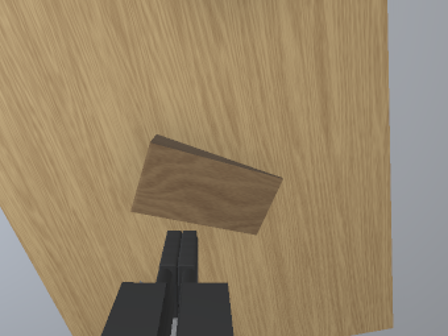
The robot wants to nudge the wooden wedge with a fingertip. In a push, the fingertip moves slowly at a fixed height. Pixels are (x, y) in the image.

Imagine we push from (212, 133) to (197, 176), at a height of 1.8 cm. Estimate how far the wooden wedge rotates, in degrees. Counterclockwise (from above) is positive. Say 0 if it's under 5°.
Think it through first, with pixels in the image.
In the image, it goes mostly down.
The center of mass is at (192, 185).
The push's line passes through the center of mass.
Pushing down, through the center of mass, slides it with almost no turn.
Answer: 0
